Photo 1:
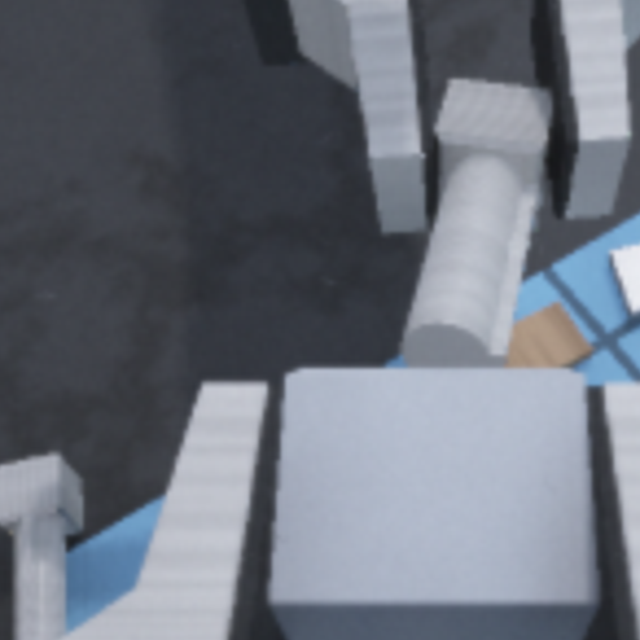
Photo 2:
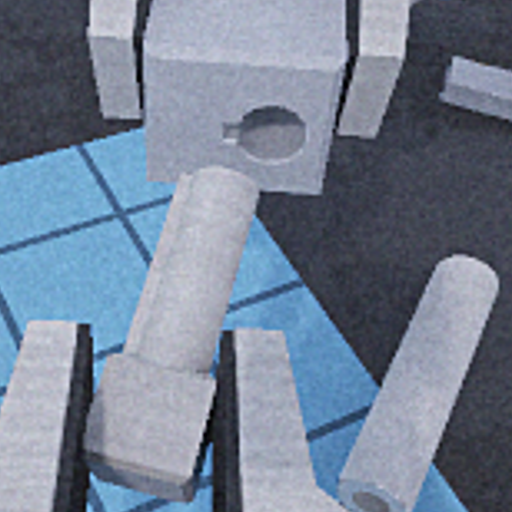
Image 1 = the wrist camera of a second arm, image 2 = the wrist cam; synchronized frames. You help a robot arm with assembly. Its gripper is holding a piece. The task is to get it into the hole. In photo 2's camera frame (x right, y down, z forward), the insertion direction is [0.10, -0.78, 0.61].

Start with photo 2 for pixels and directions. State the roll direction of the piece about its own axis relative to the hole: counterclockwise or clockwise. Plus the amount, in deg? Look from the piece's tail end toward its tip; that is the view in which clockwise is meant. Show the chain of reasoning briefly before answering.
Across its tip, its midline runs from (186,178) to (264,195)
Matched to the hole, that would run from (186,178) to (264,195)
So it's rolled about 0°
Answer: 0°
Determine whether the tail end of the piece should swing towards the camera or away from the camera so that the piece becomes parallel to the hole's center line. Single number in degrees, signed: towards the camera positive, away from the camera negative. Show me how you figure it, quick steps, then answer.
If it were straight, the piece would be seen about 43° from end-on
It's seen about 59° from end-on
Its tail end leans 59 - 43 = 16° away from the camera, so its tip points towards the camera
Answer: 16
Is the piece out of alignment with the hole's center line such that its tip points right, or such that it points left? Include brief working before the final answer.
Tip at (225,187)
30 mm back along its center line: (173,361)
If it were straight, that would be at (210,340)
The difference has a component of 38.2 px left
At about 7.2 px/mm, that's 38.2 / 7.2 = 5.3 mm
Its tail end leans asin(5.3 / 30) = 10° that way, so its tip points right
Answer: Right
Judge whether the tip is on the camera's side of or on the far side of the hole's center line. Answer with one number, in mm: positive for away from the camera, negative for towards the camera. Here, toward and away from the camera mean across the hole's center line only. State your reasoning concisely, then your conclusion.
Photo 2: tip at (225,187), hole at (271,136)
Photo 1: tip at (445,355), hole at (387,421)
Let g be the gap along the axis, d the offset away from photo 2's camera, and s the offset to the right in photo 2
s ≈ -6.6 mm
In photo 2 it looks 8.0 mm out along the axis: 0.64 g + 0.77 d + 0.03 s = 8.0
In photo 1 it looks 8.1 mm out along the axis: 0.91 g - 0.42 d - 0.01 s = 8.1
Solving: g = 9.9 mm, d = 2.4 mm
Answer: 2.4
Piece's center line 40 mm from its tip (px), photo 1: (492,157)
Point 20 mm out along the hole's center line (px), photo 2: (266,225)
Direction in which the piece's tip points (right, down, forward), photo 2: [0.27, -0.89, 0.36]
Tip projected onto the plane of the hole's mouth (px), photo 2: (229,145)
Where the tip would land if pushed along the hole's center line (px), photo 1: (445,431)
